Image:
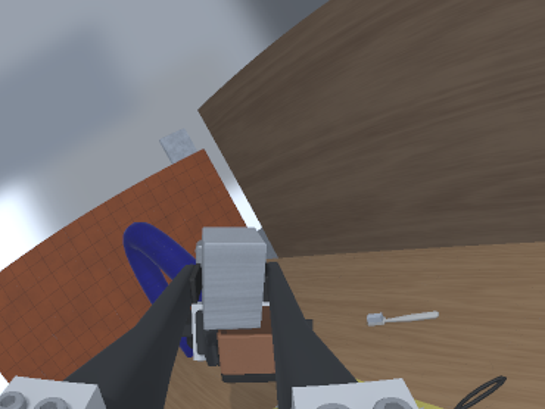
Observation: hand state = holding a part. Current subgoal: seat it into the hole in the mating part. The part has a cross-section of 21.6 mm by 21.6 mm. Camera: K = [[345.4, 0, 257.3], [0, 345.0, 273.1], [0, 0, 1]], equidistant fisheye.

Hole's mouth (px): (249, 320)
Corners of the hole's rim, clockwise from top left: (224, 308), (275, 306), (278, 333), (220, 335)
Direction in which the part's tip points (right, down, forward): [-0.06, 0.92, 0.38]
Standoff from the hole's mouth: 1 mm
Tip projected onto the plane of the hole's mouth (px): (229, 318)
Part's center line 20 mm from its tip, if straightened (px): (226, 270)
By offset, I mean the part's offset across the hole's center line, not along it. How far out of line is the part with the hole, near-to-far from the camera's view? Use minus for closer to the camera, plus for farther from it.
+2 mm
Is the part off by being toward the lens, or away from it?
Away from the lens, 2 mm.
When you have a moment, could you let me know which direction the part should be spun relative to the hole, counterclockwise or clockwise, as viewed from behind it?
Clockwise
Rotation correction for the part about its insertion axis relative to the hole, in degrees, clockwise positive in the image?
+9.6
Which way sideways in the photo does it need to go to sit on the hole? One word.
right
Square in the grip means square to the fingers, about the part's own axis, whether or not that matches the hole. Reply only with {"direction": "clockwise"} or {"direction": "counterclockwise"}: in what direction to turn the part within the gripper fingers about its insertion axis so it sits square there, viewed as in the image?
{"direction": "clockwise"}
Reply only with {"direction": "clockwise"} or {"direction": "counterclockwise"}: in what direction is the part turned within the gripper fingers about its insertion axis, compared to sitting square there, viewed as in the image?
{"direction": "counterclockwise"}
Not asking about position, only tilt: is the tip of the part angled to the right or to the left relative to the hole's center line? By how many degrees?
Left, 4.9°
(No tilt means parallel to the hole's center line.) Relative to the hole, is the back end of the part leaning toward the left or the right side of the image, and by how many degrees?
Toward the right side, 4.9 degrees
